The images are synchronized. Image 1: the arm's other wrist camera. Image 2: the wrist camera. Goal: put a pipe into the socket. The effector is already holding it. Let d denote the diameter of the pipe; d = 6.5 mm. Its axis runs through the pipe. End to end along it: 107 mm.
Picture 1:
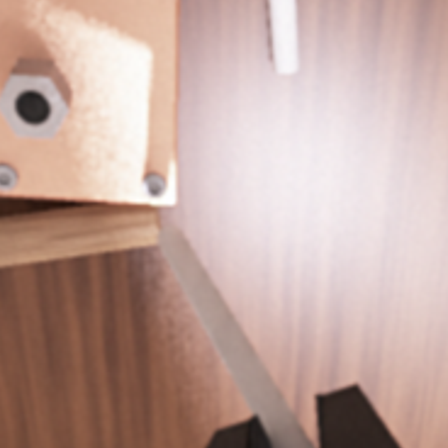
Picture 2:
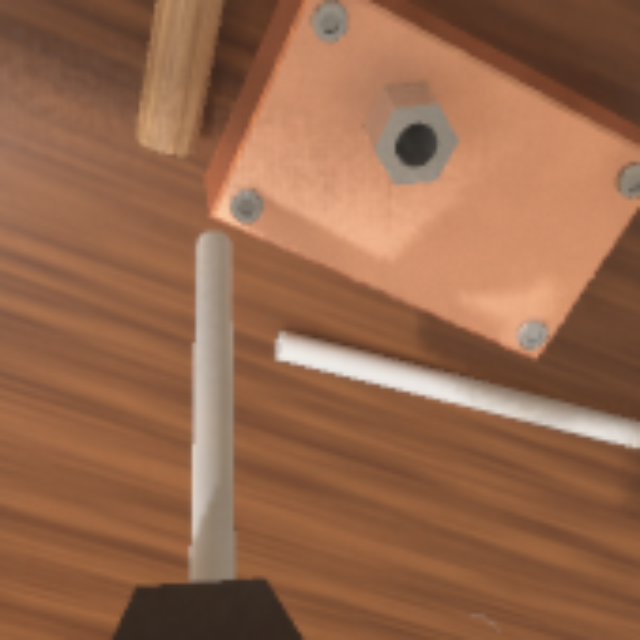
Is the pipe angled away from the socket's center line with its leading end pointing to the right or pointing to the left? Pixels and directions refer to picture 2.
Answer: Right
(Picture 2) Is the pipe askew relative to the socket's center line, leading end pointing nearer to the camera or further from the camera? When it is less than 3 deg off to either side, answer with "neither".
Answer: Nearer
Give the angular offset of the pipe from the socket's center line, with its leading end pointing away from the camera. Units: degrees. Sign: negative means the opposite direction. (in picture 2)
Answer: -11
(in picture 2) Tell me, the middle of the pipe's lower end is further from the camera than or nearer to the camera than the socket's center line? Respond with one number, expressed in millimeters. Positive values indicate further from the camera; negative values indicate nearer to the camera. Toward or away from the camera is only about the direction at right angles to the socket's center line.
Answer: 4
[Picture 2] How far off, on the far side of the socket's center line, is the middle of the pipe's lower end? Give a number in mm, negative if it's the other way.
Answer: 4
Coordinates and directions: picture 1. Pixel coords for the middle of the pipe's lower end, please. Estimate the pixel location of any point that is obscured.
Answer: [170, 237]
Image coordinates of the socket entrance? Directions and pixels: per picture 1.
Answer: [32, 107]
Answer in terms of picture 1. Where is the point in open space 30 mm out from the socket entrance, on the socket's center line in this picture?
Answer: [15, 158]
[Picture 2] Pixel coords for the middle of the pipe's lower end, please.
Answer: [214, 246]
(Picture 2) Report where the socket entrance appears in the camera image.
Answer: [416, 145]
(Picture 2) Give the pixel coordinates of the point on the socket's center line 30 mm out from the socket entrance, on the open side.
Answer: [448, 210]
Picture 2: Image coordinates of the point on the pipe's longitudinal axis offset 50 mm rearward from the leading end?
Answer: [213, 439]
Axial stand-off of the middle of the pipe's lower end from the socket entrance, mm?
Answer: 4 mm
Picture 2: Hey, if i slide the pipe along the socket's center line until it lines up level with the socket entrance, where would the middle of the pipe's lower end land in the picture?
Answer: [213, 236]
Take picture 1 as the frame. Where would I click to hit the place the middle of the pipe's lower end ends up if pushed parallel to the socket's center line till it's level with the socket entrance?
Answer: [170, 230]
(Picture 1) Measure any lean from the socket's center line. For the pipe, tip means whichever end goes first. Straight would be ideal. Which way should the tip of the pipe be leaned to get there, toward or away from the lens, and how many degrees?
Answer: Toward the lens, 5°
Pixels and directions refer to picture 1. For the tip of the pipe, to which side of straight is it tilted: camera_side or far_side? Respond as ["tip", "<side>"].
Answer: ["tip", "far_side"]
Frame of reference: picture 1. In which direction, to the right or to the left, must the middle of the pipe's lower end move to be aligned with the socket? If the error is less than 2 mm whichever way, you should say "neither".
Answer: Left
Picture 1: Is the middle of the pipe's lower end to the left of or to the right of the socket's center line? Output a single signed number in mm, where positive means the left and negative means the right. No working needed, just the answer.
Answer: -34
